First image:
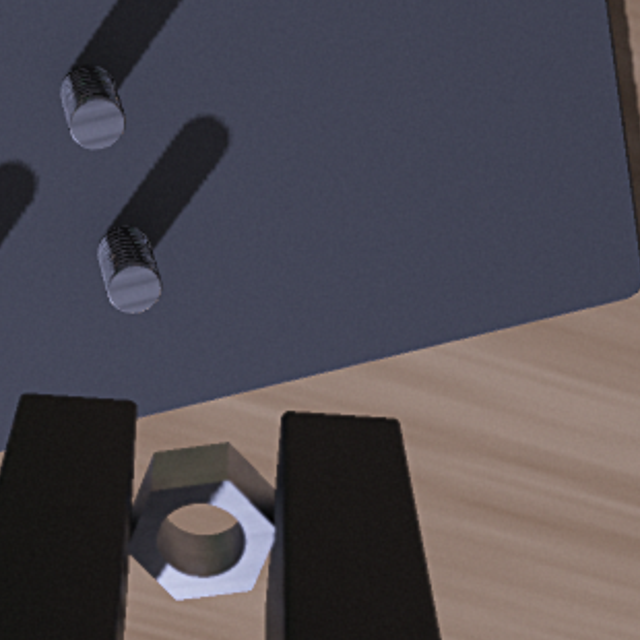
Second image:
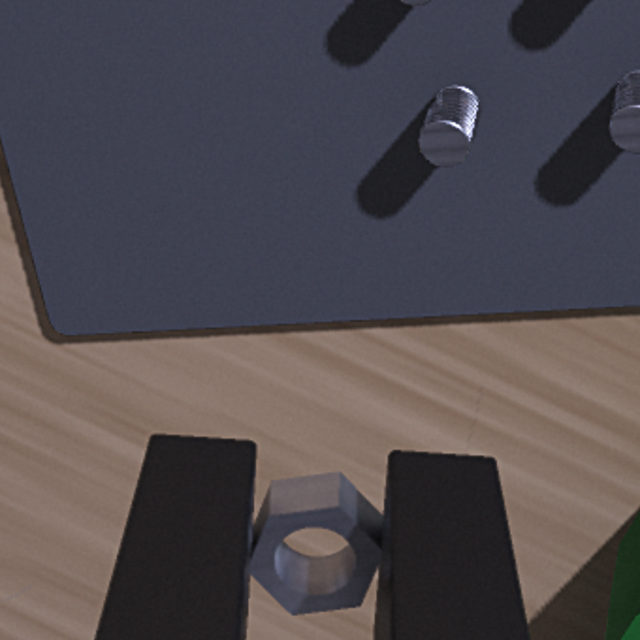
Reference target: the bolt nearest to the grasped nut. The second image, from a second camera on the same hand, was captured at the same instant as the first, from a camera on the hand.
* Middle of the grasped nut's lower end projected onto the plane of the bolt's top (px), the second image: [443, 144]

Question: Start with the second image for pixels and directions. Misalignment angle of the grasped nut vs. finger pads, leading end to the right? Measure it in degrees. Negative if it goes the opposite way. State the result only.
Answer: 0
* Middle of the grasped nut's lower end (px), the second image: [316, 523]
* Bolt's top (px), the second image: [444, 144]

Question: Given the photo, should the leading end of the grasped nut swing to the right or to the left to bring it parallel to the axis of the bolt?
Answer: Right

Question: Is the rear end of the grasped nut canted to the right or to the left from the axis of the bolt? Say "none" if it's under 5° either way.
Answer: Right
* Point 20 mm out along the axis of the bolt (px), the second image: [414, 232]
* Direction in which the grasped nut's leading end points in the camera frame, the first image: [0.05, -0.38, 0.92]
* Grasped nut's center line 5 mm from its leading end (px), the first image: [201, 540]
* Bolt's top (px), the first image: [97, 124]
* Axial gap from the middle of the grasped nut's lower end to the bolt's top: 69 mm

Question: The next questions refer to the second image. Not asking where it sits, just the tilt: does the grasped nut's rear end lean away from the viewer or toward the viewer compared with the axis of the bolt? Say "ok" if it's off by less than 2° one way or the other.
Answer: Toward
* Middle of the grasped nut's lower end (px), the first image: [203, 499]
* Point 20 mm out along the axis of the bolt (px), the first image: [121, 210]
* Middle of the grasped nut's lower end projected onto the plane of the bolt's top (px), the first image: [98, 124]
